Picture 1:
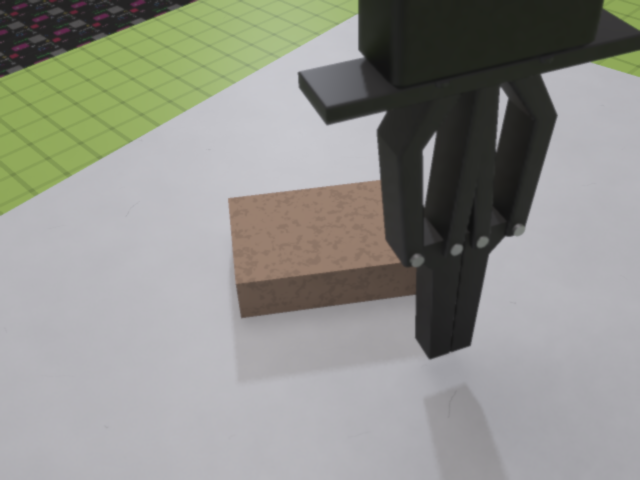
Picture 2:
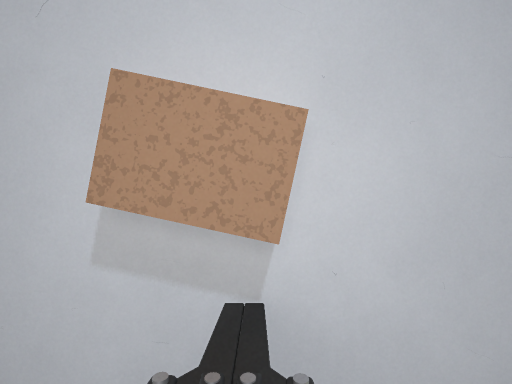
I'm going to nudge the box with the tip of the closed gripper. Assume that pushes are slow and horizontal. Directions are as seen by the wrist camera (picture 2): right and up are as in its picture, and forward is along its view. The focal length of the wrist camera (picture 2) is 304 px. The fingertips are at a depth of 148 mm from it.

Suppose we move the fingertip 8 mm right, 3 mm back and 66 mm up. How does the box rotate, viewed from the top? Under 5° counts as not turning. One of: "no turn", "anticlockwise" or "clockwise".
anticlockwise
